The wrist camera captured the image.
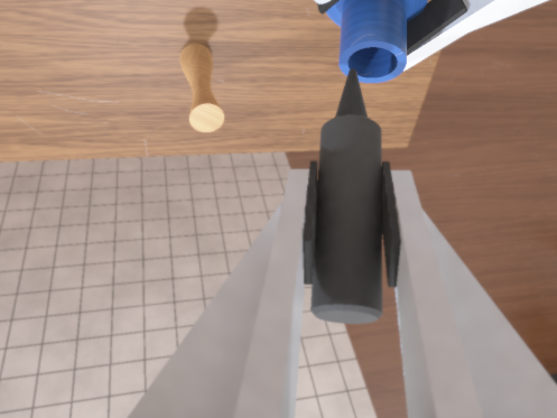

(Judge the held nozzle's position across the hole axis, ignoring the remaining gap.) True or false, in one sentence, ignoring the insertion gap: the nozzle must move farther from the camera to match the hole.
True, it must move farther from the camera.
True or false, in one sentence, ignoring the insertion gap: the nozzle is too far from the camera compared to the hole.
False, it is not too far from the camera.
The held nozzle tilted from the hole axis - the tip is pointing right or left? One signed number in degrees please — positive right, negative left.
-1
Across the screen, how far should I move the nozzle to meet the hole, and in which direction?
5 mm to the right
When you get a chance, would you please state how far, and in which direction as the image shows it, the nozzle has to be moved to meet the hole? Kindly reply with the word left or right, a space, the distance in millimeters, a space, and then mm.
right 5 mm
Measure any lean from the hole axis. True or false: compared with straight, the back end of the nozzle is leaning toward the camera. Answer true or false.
true
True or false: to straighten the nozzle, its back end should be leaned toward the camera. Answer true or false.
false
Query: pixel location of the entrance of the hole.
[372, 63]
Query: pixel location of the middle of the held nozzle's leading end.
[352, 70]
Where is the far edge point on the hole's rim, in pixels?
[371, 78]
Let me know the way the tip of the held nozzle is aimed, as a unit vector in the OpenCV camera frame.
[0.07, -0.90, 0.44]
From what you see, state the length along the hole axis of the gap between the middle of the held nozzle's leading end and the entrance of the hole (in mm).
5 mm
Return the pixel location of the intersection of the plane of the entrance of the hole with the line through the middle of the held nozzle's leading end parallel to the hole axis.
[353, 56]
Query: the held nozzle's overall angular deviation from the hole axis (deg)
2°
